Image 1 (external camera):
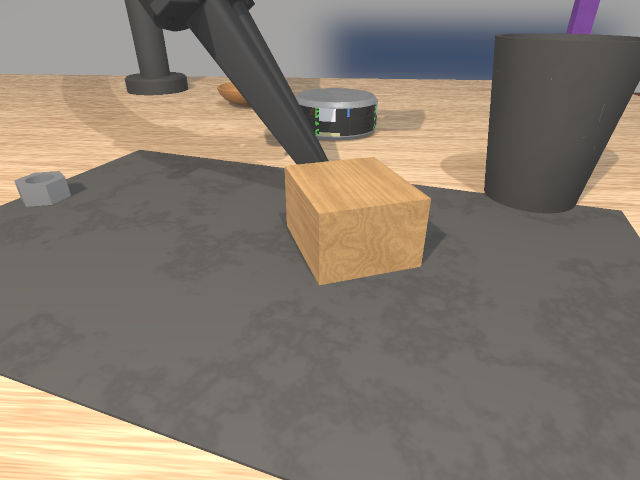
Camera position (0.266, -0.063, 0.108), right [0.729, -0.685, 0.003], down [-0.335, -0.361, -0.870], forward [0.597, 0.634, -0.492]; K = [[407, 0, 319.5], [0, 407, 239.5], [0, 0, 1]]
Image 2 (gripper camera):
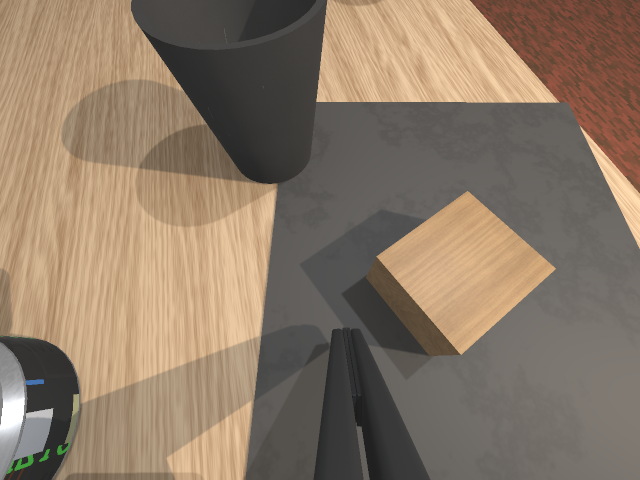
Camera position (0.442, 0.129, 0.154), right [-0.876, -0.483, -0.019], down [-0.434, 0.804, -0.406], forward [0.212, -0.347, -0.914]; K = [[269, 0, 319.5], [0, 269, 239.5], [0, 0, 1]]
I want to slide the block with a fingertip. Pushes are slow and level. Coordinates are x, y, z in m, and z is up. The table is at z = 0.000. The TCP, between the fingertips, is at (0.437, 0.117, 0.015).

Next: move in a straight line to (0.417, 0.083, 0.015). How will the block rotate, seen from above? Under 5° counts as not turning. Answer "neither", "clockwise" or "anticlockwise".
neither

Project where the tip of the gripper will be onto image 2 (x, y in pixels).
(411, 297)

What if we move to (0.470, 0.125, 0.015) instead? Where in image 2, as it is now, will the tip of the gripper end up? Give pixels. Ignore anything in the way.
(279, 321)

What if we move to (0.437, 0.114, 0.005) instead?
(346, 336)
